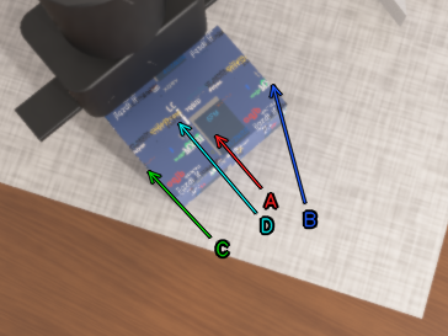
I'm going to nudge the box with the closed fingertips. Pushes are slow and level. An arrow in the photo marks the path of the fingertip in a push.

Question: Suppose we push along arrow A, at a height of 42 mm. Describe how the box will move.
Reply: It slides along with almost no turn.
